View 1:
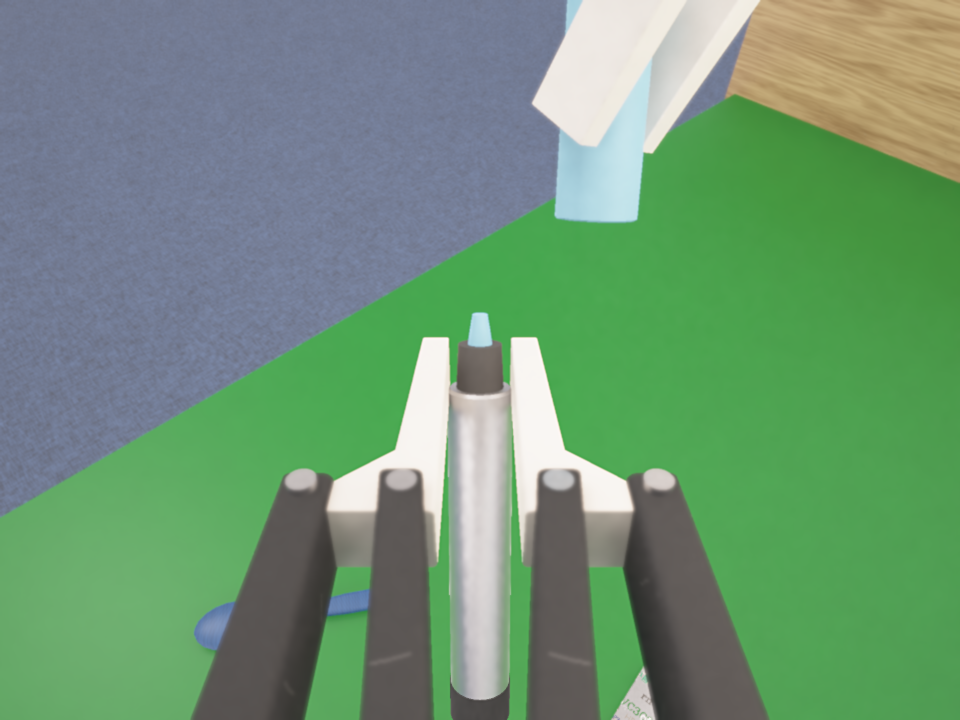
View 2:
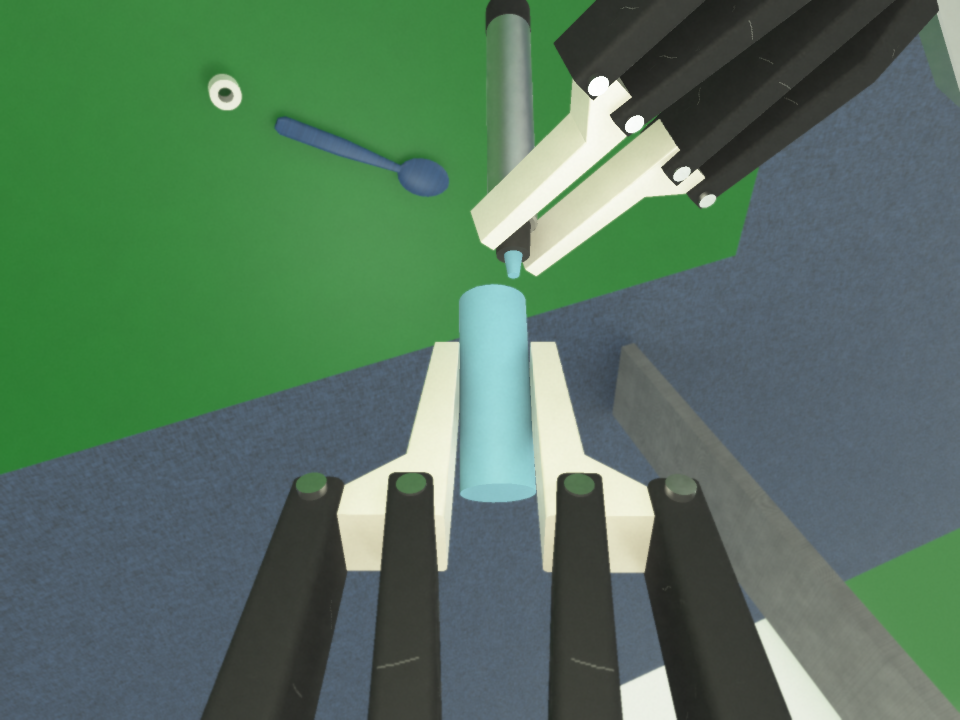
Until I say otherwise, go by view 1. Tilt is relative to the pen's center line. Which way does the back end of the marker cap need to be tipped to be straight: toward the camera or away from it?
The back end needs to be tipped away from the camera.
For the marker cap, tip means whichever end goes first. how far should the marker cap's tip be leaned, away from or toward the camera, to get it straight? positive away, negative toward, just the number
-3°
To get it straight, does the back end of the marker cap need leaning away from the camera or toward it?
Away from the camera
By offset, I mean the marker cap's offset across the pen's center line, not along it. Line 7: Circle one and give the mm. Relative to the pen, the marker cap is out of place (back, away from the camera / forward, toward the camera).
Forward, toward the camera, 9.0 mm
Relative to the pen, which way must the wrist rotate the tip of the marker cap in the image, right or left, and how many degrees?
Right, 2 degrees
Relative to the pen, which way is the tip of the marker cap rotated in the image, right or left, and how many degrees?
Left, 2 degrees
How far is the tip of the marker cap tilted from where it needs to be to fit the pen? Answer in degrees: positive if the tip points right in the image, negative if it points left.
-2°
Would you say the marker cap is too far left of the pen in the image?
No
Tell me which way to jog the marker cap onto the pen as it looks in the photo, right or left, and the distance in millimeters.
Left, 22.3 millimeters
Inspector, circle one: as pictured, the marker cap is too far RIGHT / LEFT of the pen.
Right
